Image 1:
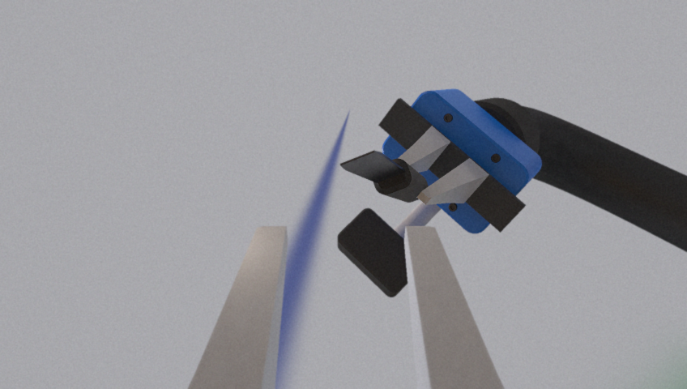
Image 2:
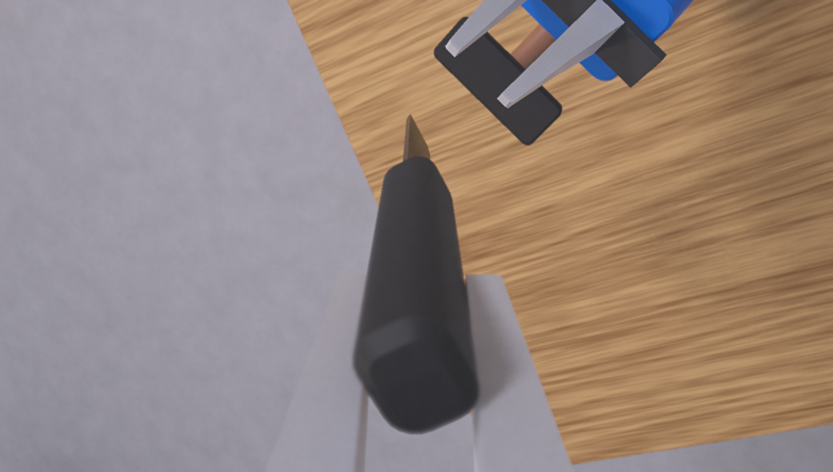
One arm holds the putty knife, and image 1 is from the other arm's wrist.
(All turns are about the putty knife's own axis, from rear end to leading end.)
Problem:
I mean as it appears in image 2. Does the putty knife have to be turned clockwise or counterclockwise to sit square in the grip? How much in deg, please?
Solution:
Clockwise, 27.8°
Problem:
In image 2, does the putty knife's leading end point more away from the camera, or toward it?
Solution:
Away
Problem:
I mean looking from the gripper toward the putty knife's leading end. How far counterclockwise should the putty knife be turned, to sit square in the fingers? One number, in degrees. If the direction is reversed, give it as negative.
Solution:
-27.8
